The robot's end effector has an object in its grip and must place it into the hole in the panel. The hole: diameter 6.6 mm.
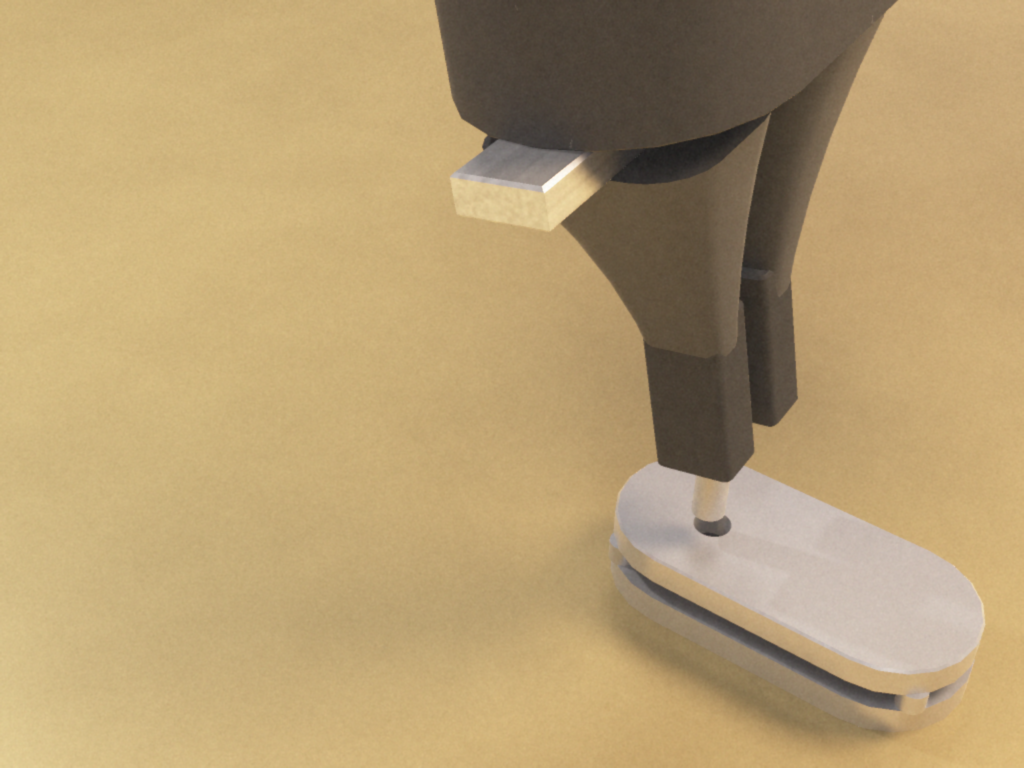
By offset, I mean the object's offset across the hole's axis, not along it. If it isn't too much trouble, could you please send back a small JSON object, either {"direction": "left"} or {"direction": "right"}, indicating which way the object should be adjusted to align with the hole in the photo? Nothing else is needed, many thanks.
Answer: {"direction": "right"}
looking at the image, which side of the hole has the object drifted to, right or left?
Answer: left
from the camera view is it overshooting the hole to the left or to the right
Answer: to the left
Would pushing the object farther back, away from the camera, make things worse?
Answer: No
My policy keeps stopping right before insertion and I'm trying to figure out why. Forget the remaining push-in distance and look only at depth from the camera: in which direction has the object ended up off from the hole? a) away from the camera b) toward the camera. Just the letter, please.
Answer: b
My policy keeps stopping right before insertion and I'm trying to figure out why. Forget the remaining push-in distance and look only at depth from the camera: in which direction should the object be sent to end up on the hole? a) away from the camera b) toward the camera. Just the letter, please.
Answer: a
